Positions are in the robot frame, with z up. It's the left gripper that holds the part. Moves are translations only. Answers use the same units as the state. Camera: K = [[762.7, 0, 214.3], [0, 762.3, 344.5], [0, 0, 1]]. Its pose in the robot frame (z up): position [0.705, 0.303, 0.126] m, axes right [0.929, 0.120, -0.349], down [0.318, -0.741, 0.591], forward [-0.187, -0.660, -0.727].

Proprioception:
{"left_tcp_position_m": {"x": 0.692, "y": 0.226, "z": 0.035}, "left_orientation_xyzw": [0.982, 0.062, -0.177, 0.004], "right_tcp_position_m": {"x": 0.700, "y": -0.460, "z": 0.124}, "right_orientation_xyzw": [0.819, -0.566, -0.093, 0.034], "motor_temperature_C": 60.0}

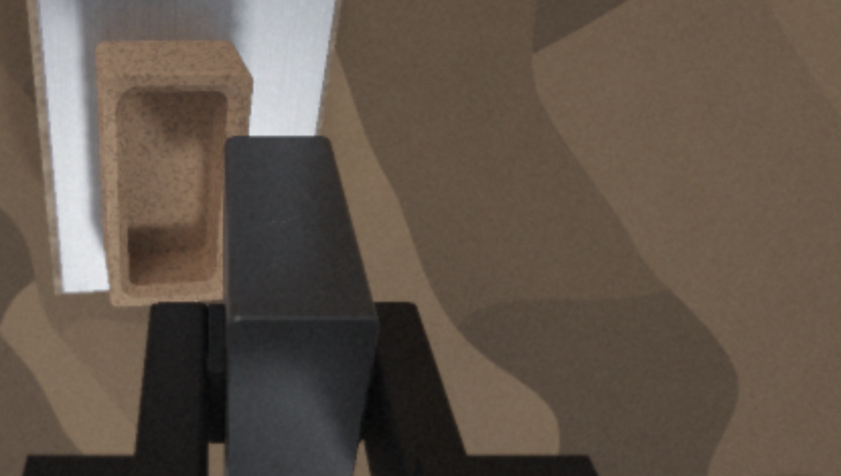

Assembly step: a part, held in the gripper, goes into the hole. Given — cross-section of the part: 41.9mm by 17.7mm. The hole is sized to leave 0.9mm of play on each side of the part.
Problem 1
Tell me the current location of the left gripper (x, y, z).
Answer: {"x": 0.692, "y": 0.226, "z": 0.035}
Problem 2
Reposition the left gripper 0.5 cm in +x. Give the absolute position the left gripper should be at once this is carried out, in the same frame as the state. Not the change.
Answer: {"x": 0.697, "y": 0.226, "z": 0.035}
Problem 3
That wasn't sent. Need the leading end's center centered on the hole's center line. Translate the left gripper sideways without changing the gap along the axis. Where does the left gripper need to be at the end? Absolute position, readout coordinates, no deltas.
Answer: {"x": 0.680, "y": 0.222, "z": 0.042}
